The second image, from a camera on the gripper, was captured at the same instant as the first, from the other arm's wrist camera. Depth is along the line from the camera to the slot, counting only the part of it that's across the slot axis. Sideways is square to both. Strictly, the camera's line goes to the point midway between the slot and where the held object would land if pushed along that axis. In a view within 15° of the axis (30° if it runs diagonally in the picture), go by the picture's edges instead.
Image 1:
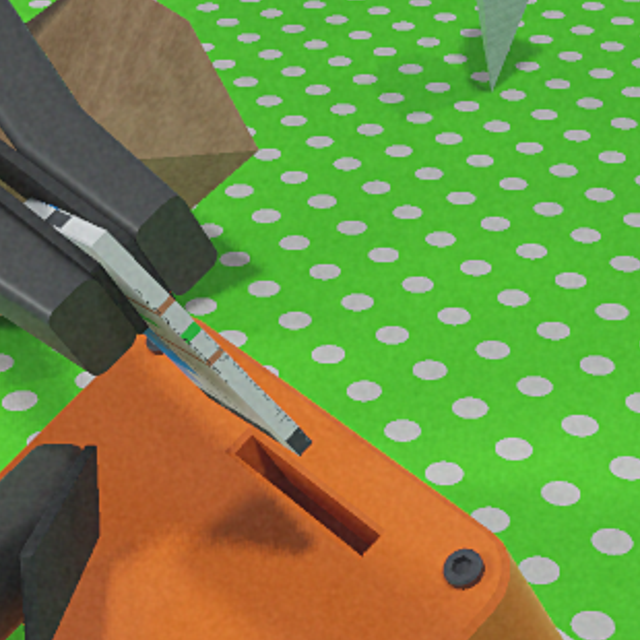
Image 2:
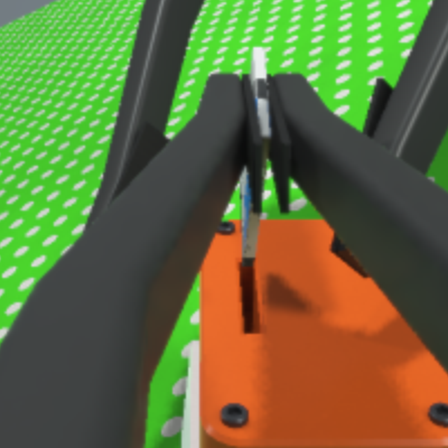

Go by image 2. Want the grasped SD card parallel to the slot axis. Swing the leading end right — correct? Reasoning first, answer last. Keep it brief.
Leading end at [246, 217]
30 mm back along its center line: [260, 97]
If it were straight, that would be at [250, 70]
The difference has a component of 10.9 px right
At about 5.68 px/mm, that's 10.9 / 5.68 = 1.9 mm
Its rear end leans asin(1.9 / 30) = 4° that way, so its leading end points left
So: yes

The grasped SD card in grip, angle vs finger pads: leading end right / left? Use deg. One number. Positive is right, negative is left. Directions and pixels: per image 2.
-3

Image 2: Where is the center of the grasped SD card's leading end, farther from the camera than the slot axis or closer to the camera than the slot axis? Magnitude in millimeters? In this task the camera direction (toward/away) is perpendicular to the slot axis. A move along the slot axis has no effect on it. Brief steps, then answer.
Image 2: leading end at [246, 217], slot at [249, 293]
Image 1: leading end at [259, 419], slot at [301, 489]
Let g be the gap along the axis, d the offset away from image 2's camera, and s the offset to the right in image 2
s ≈ -1.0 mm
In image 2 it looks 14.0 mm out along the axis: 0.84 g + 0.55 d = 14.0
In image 1 it looks 9.0 mm out along the axis: 0.64 g - 0.76 d - 0.08 s = 9.0
Solving: g = 15.7 mm, d = 1.5 mm
So: farther, 1.5 mm

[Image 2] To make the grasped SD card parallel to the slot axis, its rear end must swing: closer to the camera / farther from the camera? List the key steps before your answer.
If it were straight, the grasped SD card would be seen about 61° from end-on
It's seen about 43° from end-on
Its rear end leans 61 - 43 = 18° closer to the camera, so its leading end points farther from the camera
So: farther

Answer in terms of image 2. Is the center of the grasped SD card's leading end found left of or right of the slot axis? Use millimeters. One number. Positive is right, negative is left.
-1.0
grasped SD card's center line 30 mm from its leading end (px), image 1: [71, 232]
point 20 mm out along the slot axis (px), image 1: [227, 397]
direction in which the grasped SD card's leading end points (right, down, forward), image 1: [0.59, 0.62, 0.52]
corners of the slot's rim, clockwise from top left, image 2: [238, 259], [254, 259], [261, 331], [243, 331]
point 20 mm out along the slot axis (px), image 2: [252, 201]
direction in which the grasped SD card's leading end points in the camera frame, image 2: [-0.07, 0.79, 0.61]
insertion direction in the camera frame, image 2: [-0.02, 0.94, 0.33]
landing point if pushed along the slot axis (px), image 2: [244, 288]
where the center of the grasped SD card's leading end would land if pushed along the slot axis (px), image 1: [315, 490]
